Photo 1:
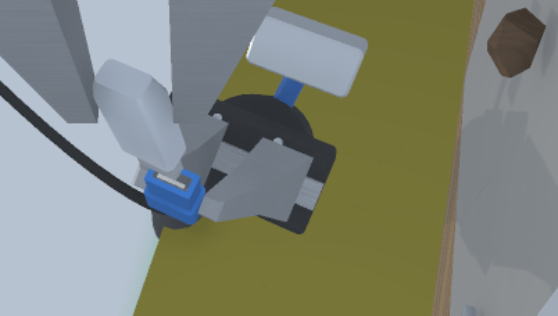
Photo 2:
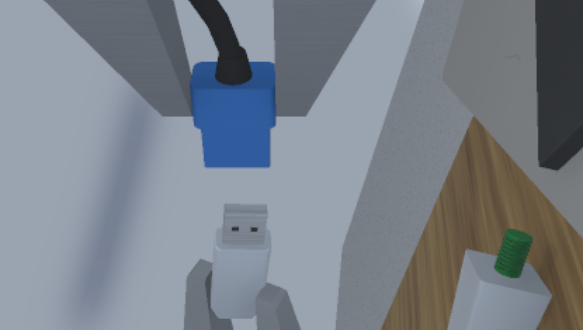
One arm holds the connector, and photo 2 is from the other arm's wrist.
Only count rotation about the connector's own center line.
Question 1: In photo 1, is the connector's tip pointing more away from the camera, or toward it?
away
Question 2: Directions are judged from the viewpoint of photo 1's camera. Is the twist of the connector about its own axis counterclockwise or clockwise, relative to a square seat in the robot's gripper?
clockwise
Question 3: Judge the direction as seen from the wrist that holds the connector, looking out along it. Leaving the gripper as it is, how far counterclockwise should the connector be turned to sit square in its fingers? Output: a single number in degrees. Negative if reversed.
30
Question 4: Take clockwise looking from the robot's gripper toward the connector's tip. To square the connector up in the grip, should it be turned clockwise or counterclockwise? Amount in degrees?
counterclockwise, 30°
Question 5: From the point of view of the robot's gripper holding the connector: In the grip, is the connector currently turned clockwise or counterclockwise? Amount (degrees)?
clockwise, 30°
